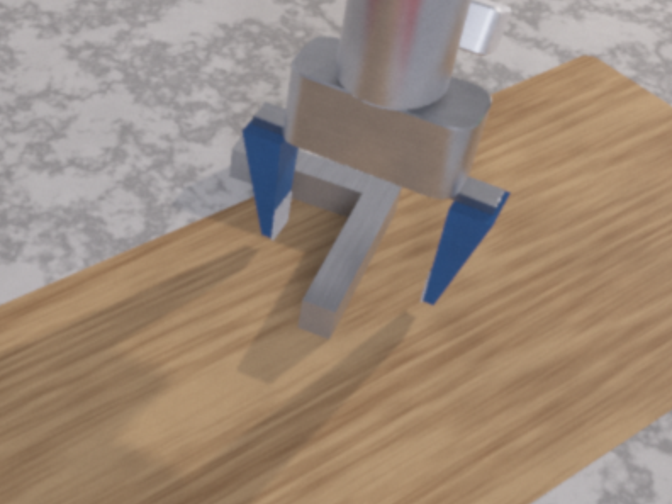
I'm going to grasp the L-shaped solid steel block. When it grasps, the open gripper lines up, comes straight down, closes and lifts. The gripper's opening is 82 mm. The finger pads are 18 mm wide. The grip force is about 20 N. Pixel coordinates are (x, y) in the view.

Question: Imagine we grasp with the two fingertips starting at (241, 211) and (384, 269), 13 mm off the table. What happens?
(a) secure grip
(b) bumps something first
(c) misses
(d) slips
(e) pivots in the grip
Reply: a
